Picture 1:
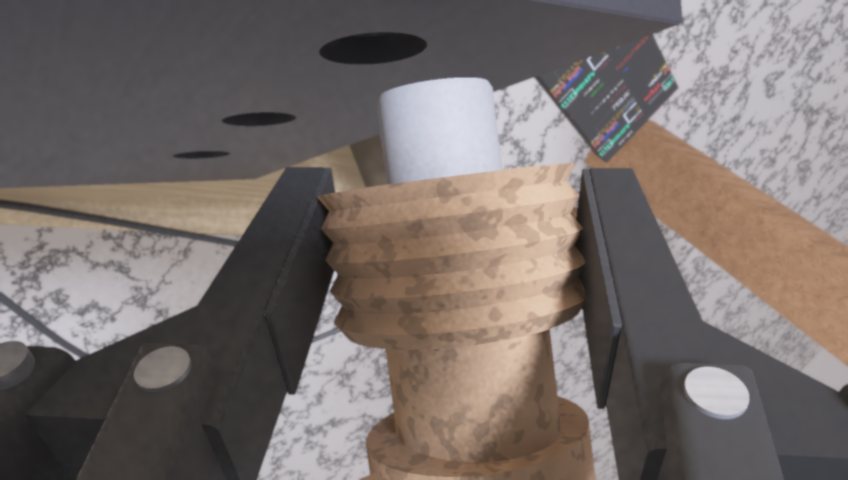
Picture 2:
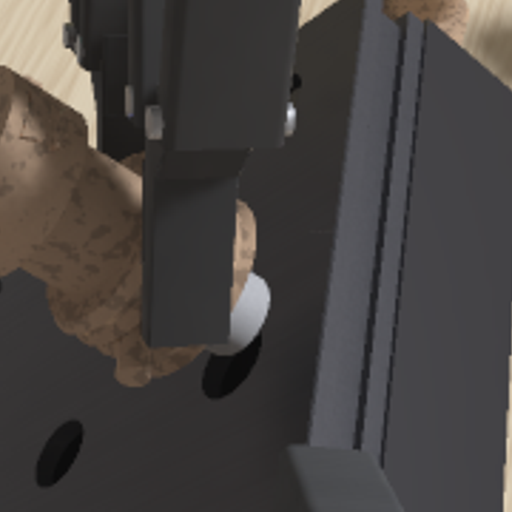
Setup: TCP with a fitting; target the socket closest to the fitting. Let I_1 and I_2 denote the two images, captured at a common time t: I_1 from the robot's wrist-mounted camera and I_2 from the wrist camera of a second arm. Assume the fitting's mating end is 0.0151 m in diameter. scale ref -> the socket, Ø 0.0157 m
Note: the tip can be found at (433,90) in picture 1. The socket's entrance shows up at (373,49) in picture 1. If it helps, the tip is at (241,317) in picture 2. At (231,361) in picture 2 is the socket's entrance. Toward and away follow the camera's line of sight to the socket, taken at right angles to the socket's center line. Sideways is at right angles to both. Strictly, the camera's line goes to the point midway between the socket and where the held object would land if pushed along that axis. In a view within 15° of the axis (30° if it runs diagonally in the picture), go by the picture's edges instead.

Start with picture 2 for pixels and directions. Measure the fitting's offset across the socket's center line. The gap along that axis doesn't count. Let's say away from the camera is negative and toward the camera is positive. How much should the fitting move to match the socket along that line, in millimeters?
-9.9 mm
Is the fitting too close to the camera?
Yes.
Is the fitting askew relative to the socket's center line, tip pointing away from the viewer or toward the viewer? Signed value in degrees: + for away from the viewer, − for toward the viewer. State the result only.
1
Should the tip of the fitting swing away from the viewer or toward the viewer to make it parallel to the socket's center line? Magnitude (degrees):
toward, 1 deg
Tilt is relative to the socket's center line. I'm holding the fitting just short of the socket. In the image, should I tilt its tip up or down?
Down
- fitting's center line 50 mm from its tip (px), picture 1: (480,464)
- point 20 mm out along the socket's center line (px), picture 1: (386,187)
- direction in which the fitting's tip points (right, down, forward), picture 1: [-0.13, -0.99, -0.05]
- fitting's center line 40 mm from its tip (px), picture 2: (54,207)
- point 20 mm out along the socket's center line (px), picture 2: (147,306)
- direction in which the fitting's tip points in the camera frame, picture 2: [0.78, 0.39, 0.49]
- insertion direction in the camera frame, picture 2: [0.76, 0.45, 0.48]
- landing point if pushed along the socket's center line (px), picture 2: (277,342)
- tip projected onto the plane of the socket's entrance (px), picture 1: (427,23)
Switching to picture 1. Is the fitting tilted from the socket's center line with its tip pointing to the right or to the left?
left
